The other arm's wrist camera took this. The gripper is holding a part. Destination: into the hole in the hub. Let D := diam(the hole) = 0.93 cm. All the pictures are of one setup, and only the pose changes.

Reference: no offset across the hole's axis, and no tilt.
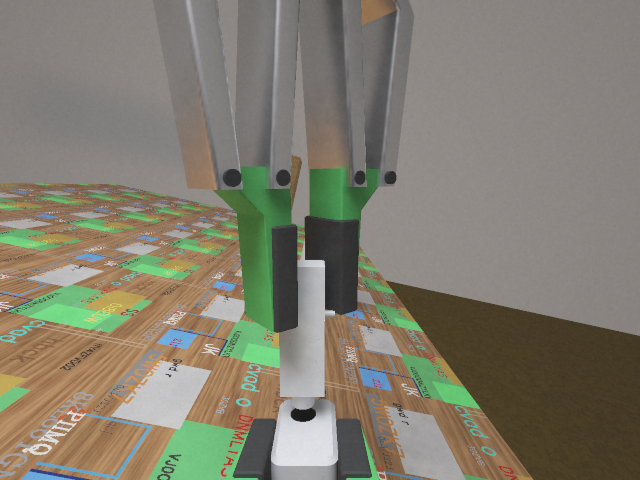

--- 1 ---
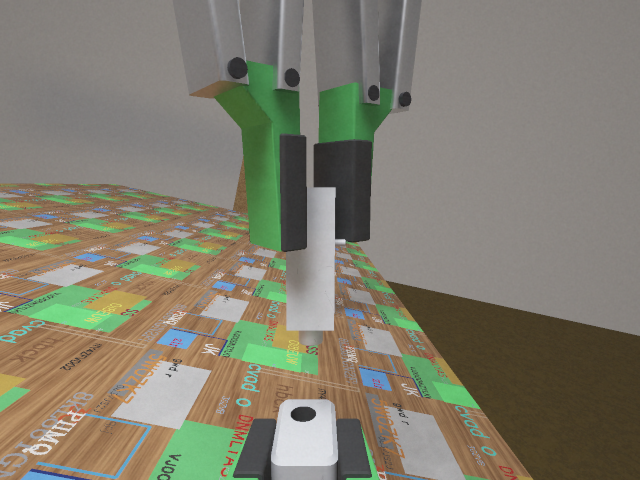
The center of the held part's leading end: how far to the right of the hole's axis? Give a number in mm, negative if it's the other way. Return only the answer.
+3

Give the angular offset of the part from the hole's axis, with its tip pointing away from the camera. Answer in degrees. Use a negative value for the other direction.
-1

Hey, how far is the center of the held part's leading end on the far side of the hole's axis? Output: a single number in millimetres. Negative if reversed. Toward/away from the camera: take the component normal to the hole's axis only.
-5

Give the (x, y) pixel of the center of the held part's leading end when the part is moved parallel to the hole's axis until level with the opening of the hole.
(311, 421)

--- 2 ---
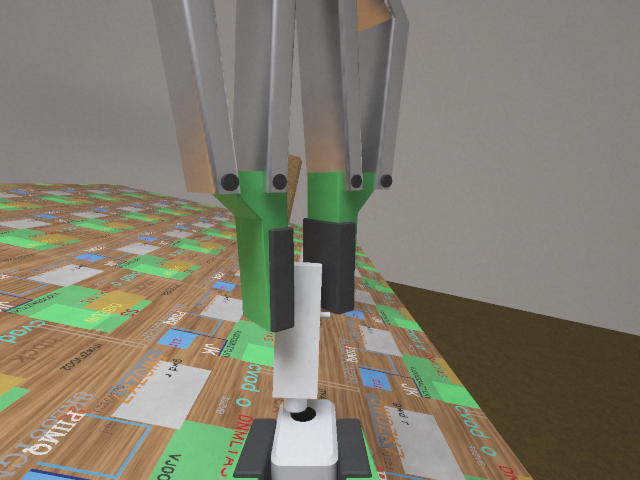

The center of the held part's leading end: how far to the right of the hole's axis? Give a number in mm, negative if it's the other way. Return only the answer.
-3

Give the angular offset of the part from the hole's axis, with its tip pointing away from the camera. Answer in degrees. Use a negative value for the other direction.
-6

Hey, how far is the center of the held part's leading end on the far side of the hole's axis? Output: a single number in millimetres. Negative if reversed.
-1

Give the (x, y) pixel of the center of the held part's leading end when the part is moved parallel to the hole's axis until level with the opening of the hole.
(295, 415)

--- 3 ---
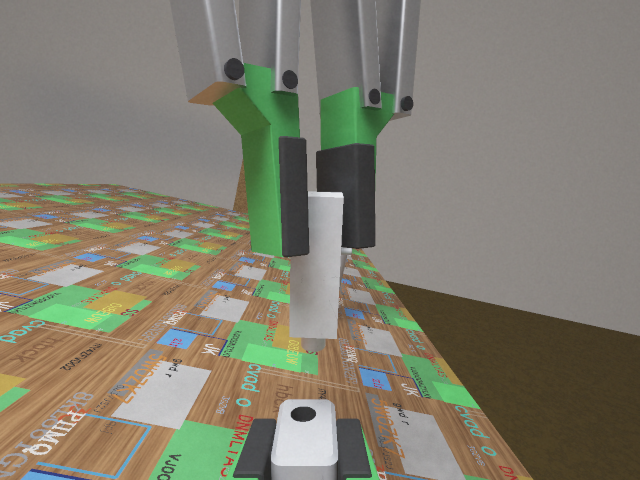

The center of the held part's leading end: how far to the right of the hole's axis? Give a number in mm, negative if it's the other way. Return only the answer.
+4

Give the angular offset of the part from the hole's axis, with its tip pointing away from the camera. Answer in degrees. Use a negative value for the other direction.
+5

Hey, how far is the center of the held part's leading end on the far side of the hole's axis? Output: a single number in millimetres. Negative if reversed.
-5

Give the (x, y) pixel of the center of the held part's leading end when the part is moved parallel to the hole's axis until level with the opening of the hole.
(313, 421)

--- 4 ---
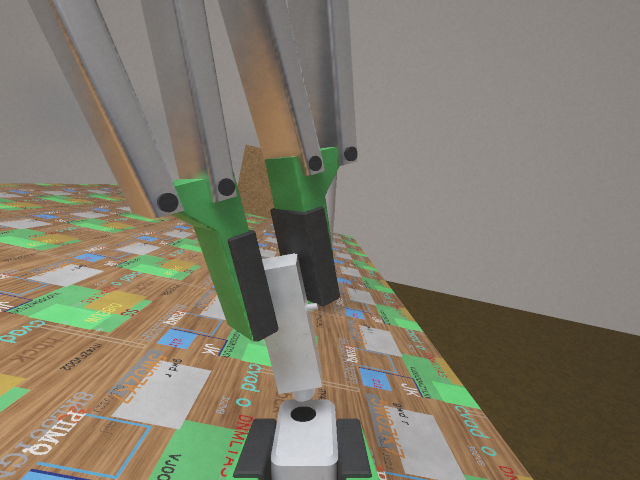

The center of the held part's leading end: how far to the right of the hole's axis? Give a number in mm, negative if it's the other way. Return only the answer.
0

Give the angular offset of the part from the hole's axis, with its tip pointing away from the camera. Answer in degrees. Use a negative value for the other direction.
+7

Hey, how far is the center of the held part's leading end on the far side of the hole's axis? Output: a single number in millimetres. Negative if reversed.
+1

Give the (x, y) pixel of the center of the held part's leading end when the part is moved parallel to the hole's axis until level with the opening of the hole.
(304, 411)

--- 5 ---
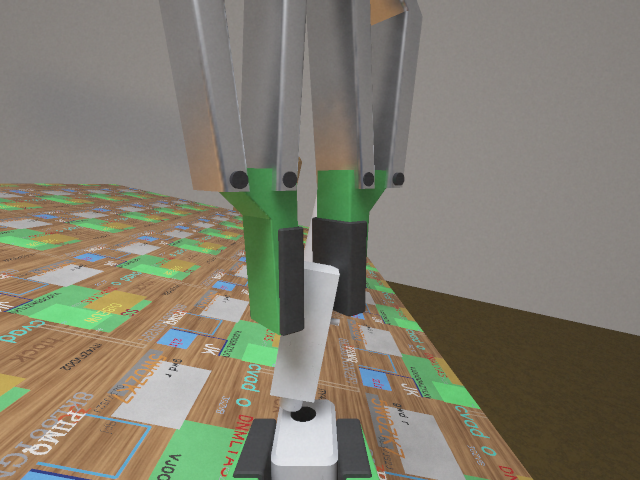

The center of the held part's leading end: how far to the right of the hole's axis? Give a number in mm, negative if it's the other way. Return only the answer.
-5

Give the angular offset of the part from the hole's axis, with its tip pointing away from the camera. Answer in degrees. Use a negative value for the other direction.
+1

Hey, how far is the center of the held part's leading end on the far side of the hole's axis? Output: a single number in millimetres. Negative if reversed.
-1

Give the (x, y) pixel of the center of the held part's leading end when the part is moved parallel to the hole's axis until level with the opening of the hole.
(290, 415)

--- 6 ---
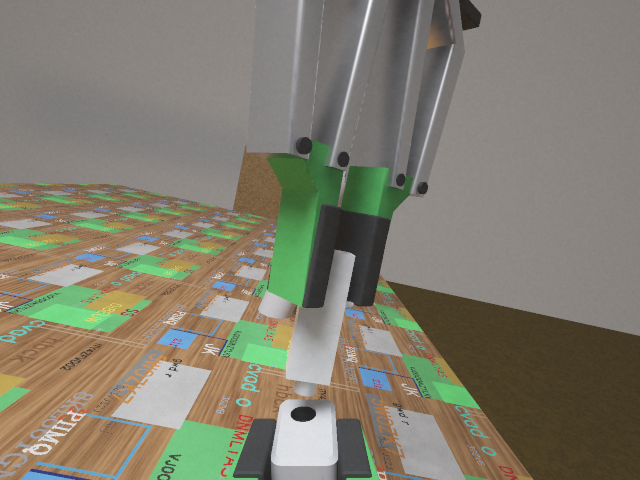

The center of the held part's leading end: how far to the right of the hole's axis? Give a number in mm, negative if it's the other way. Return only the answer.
0

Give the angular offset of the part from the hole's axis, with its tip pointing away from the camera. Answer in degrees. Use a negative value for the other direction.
-5

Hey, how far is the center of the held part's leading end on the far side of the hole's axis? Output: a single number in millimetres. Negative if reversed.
0

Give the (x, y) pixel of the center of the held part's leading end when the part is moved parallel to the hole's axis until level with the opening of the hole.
(303, 414)

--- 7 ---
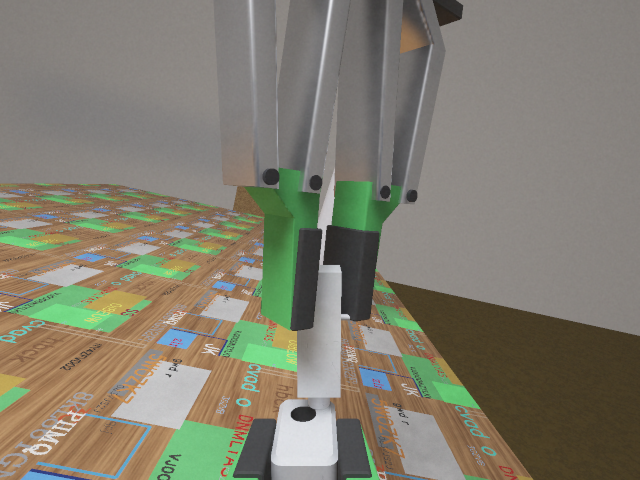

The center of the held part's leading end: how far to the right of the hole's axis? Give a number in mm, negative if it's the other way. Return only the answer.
+6

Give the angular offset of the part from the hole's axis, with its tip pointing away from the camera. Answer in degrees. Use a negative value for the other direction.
0

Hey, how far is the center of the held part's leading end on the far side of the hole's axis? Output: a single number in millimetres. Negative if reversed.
+4

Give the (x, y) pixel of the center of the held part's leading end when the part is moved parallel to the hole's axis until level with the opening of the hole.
(318, 406)
